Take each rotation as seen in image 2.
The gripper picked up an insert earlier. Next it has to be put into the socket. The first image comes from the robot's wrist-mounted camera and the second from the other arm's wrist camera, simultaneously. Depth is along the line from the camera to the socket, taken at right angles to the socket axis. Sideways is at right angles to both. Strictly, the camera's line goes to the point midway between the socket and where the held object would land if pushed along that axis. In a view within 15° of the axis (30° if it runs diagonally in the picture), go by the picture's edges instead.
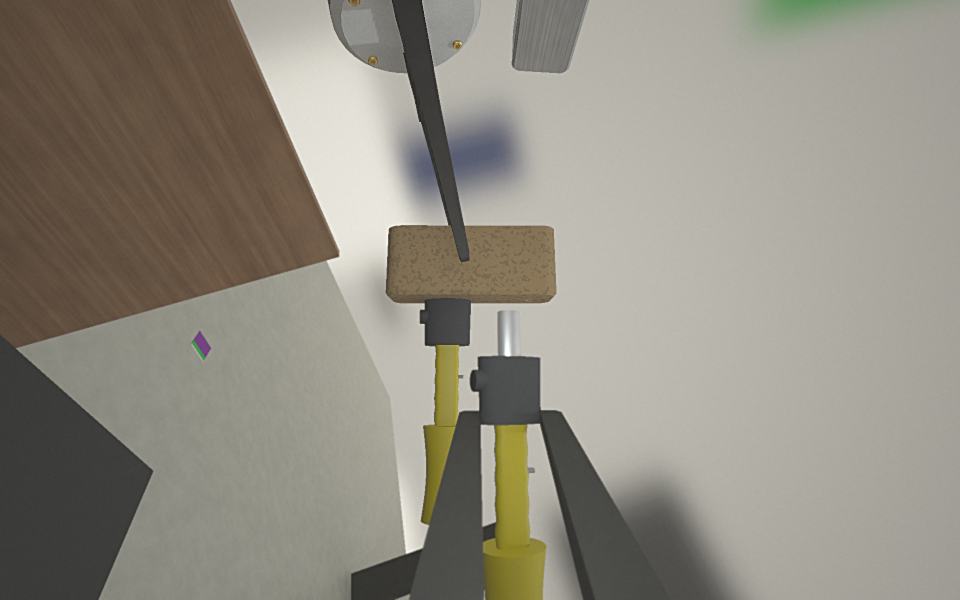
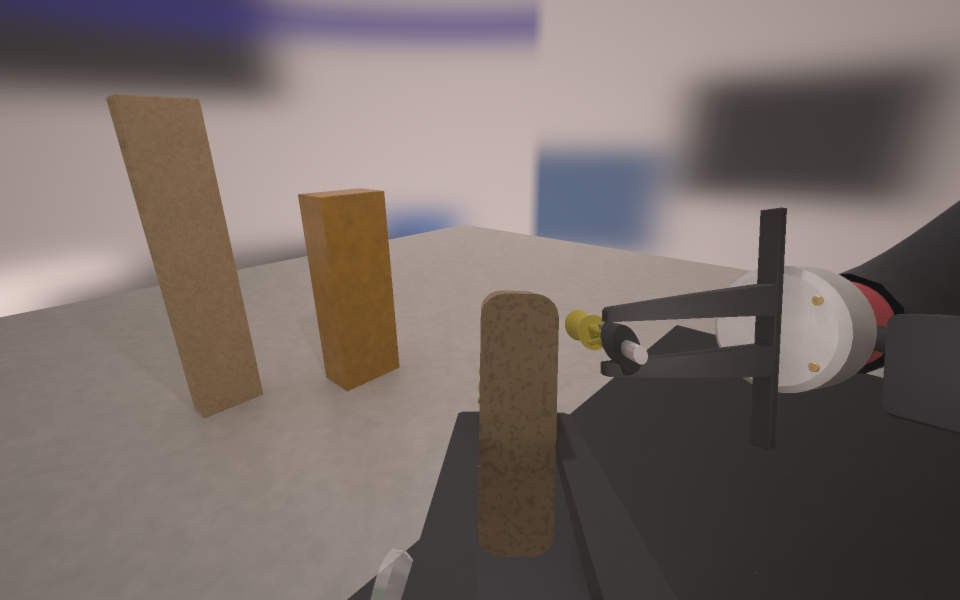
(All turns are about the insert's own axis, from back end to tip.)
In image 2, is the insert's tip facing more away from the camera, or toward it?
toward
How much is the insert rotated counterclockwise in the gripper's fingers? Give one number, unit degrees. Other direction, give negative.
19
